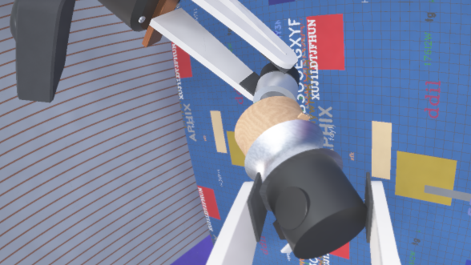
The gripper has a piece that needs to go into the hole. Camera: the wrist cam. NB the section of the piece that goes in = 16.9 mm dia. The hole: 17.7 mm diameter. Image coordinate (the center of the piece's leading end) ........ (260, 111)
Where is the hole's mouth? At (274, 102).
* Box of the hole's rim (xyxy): [259, 91, 289, 113]
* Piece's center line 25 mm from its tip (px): (279, 143)
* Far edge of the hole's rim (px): (272, 112)
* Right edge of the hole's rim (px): (289, 105)
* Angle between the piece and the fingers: 35 degrees
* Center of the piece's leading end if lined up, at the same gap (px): (268, 132)
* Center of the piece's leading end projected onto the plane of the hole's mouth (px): (267, 82)
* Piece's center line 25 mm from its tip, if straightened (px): (252, 148)

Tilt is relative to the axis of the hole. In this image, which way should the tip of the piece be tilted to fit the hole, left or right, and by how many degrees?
Right, 27 degrees

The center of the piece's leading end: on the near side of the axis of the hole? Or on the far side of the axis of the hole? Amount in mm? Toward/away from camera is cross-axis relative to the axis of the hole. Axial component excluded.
Near side, 14.4 mm

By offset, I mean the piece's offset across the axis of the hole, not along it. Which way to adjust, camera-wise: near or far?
Far.

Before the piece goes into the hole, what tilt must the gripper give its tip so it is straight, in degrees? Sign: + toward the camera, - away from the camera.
+10°

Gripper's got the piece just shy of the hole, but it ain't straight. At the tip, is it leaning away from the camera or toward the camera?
Away
